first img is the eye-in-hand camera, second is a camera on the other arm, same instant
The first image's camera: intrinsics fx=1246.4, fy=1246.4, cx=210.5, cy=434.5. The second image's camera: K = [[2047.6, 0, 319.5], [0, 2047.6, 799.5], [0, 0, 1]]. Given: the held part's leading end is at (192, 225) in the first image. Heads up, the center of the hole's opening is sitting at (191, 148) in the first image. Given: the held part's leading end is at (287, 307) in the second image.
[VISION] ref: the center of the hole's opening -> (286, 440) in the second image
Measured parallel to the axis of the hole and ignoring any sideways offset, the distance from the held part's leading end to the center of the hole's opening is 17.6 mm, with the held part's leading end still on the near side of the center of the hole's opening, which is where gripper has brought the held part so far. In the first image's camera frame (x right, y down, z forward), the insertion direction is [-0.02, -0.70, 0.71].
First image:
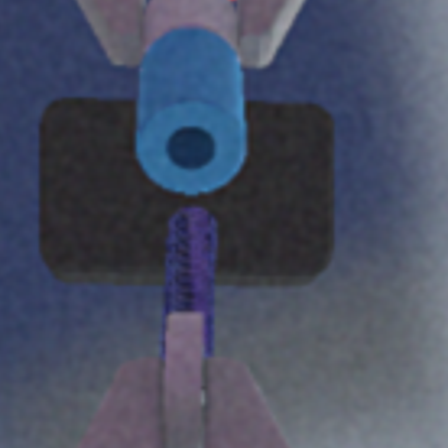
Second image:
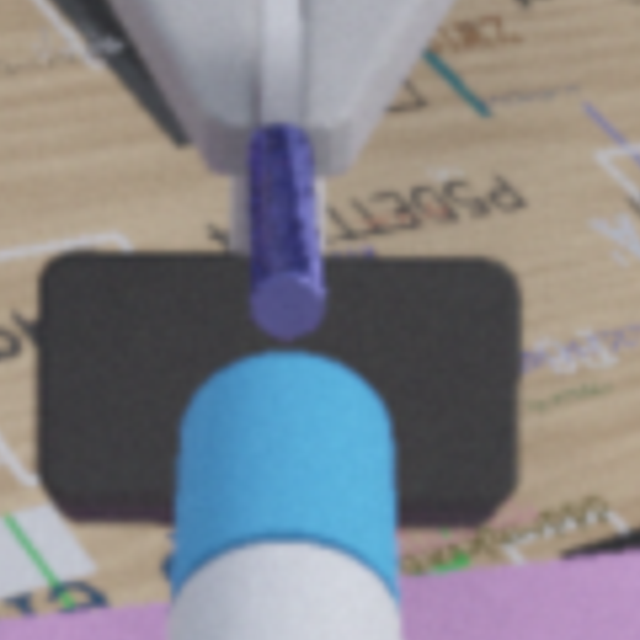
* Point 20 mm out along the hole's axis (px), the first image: (191, 252)
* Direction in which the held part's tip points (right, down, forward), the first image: [0.01, -0.69, 0.73]
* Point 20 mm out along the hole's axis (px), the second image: (287, 267)
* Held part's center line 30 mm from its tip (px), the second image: (278, 108)
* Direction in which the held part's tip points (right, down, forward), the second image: [0.04, 0.69, -0.72]
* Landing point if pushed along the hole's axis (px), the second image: (286, 462)
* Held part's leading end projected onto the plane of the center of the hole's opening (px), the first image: (191, 135)

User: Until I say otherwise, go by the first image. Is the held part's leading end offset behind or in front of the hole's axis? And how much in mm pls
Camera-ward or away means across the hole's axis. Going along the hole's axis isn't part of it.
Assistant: In front, 1.7 mm

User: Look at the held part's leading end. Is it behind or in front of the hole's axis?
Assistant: In front

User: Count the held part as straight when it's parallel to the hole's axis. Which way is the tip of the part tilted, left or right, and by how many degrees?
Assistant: Right, 1.6 degrees

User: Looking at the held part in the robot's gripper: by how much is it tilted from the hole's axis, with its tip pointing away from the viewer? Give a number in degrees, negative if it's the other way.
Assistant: 1.4

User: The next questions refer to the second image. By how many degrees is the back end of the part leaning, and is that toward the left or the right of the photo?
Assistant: 1.6°, toward the left.

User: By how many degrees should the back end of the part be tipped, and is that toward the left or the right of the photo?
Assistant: 1.6°, toward the right.
